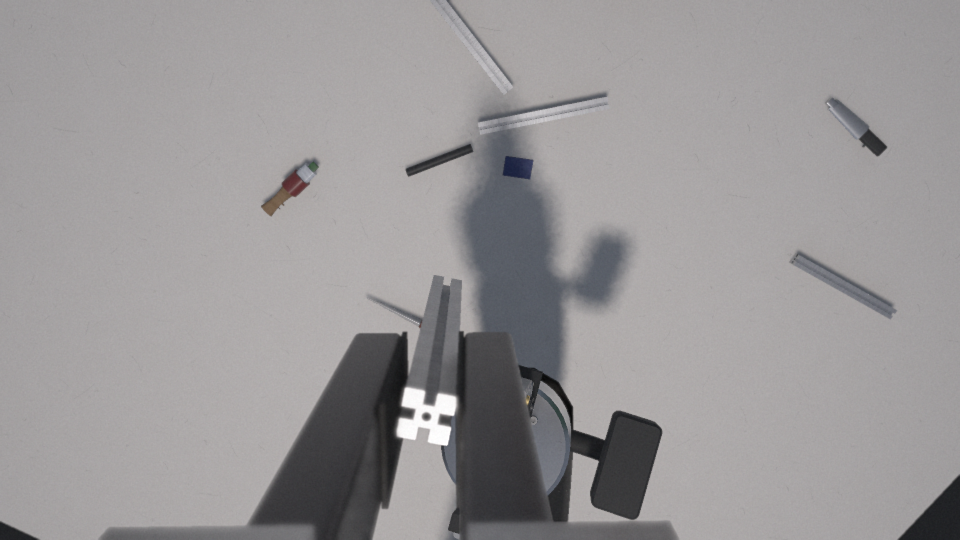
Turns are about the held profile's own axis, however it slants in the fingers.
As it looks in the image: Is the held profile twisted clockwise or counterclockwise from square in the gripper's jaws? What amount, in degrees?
12 degrees clockwise
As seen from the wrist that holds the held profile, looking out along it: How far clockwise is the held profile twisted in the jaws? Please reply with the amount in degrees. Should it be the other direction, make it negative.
+12
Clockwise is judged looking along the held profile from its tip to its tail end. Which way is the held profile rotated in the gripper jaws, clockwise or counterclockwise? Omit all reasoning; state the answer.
Counterclockwise
